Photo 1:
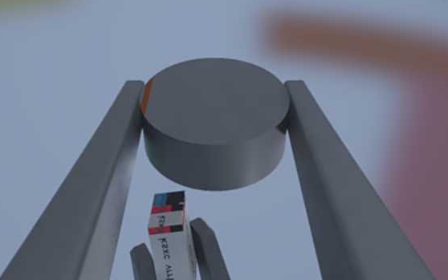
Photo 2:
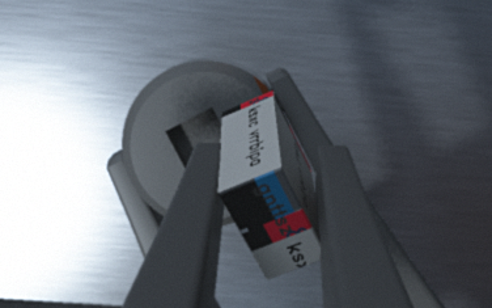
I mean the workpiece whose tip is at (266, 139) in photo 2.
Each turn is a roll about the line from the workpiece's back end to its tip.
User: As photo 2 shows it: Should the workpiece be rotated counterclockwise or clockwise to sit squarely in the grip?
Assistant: Clockwise
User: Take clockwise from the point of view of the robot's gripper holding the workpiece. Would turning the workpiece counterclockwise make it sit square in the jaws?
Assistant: No
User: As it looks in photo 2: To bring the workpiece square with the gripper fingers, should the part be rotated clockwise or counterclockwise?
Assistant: Clockwise
